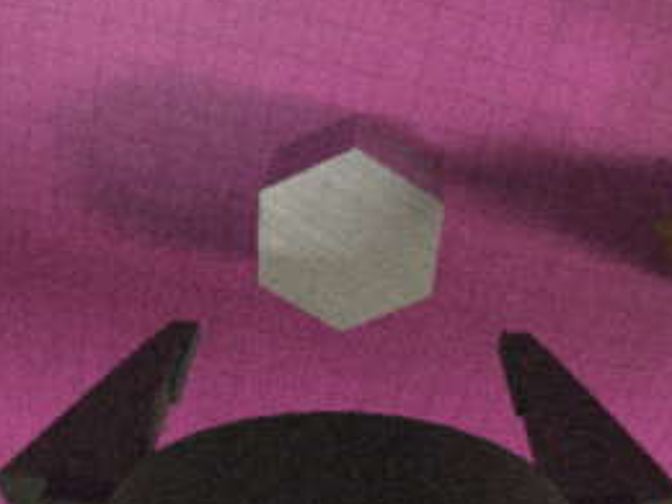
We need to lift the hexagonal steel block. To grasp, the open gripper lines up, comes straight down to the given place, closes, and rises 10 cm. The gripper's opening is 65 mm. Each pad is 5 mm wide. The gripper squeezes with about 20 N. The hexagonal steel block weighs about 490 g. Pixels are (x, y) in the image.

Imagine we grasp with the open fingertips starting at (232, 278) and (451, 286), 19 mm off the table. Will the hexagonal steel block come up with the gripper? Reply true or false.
false
